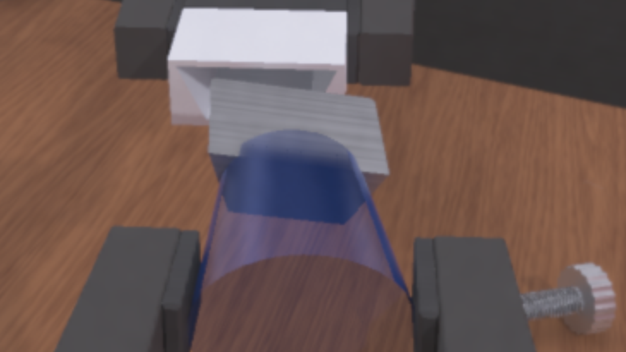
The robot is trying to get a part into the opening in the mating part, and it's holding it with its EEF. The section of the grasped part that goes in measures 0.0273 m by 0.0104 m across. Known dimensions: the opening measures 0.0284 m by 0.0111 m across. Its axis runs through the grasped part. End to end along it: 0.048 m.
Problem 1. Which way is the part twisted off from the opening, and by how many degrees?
Clockwise, 11°
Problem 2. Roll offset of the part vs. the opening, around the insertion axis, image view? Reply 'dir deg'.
cw 11
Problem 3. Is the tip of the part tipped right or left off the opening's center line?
left
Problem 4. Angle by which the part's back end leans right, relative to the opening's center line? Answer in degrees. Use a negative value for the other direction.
6
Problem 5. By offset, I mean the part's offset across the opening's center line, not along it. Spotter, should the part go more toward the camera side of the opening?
No
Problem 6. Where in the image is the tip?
(287, 112)
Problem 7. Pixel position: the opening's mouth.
(256, 94)
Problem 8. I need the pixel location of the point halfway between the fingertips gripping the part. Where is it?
(306, 268)
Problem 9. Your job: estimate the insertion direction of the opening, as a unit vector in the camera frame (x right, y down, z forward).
[0.04, -0.42, 0.90]
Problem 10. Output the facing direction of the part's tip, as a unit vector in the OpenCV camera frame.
[-0.07, -0.43, 0.90]
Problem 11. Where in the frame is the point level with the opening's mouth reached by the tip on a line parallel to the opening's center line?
(291, 76)
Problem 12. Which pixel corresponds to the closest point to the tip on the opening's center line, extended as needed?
(250, 131)
